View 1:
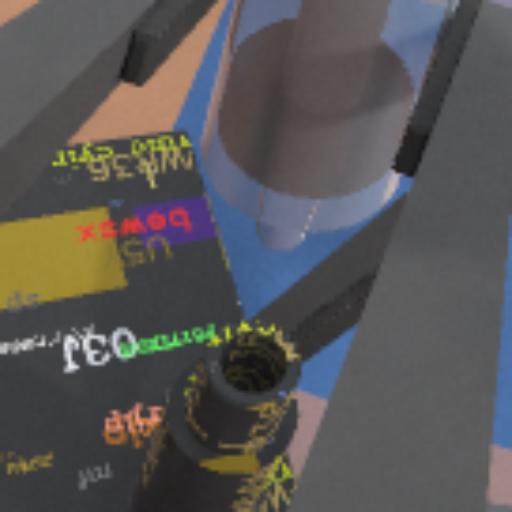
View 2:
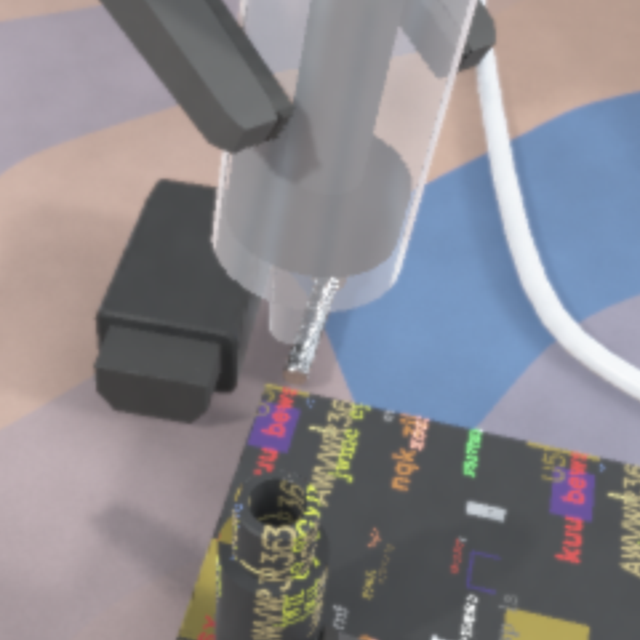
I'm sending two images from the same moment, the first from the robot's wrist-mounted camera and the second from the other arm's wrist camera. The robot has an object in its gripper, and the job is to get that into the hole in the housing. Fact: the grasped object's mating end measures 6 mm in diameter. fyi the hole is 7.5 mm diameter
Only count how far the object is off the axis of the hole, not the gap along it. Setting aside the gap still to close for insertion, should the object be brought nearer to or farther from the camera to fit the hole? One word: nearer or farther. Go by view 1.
farther

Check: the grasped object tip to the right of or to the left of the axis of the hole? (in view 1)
left

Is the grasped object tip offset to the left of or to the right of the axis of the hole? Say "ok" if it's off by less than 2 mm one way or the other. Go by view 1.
left

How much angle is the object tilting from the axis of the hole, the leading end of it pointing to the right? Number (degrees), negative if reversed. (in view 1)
4

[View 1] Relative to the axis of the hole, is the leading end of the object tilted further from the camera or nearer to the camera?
nearer
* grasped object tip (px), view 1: (280, 231)
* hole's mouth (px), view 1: (253, 362)
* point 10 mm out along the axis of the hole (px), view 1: (275, 310)
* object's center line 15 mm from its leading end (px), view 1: (309, 128)
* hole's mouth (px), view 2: (277, 502)
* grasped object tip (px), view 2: (290, 329)
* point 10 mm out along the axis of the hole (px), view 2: (282, 451)
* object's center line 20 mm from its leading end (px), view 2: (320, 180)
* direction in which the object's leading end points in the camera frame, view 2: [-0.16, 0.67, 0.72]
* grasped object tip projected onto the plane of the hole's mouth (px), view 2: (277, 477)
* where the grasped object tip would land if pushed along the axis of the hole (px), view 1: (221, 377)

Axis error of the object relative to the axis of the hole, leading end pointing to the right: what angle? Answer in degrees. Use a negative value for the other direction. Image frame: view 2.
-5

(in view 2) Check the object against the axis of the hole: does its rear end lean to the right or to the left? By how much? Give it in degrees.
right, 5°
